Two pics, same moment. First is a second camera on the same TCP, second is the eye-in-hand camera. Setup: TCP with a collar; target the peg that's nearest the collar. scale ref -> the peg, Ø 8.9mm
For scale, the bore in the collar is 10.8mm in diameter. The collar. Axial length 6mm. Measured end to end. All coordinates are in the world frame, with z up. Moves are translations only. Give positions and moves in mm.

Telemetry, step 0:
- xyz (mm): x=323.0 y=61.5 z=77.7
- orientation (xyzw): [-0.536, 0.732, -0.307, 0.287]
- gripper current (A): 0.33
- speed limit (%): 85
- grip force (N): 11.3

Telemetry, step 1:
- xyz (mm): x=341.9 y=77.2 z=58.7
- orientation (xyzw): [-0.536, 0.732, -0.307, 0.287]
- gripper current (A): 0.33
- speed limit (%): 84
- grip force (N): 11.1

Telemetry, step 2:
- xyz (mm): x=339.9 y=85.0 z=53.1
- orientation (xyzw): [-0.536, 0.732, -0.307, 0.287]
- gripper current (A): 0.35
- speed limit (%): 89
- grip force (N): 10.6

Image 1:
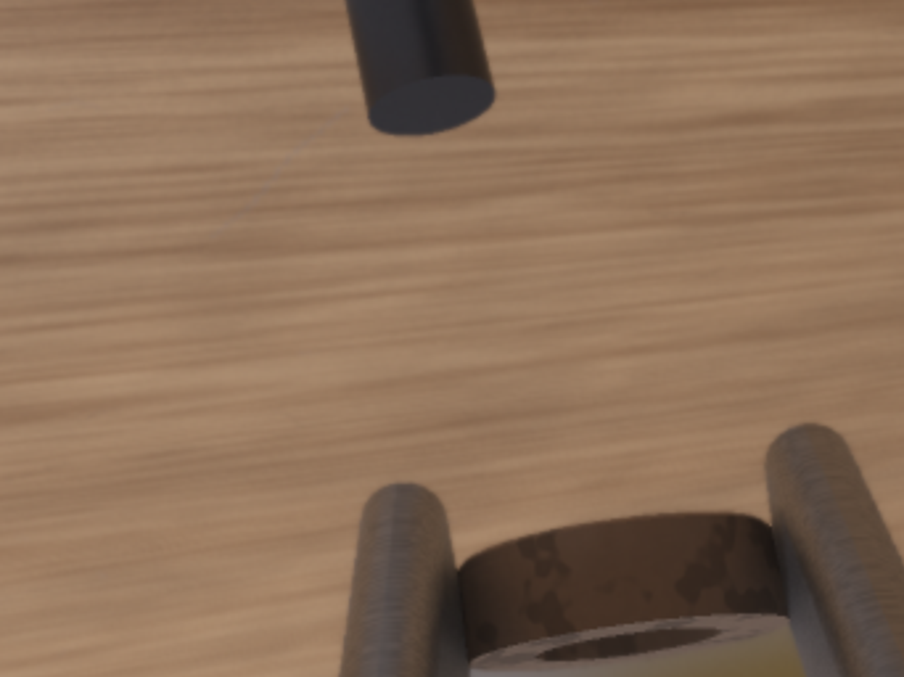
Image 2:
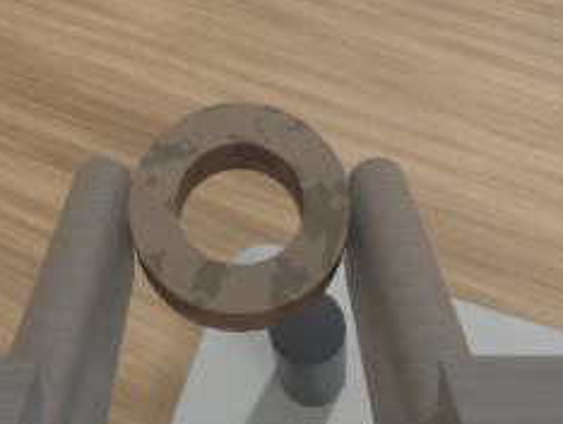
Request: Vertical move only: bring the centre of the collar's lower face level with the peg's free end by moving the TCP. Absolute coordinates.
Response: x=339.9 y=85.0 z=22.3
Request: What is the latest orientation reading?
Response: [-0.536, 0.732, -0.307, 0.287]
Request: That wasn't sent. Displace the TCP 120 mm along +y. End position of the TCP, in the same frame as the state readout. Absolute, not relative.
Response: x=339.9 y=205.0 z=53.1
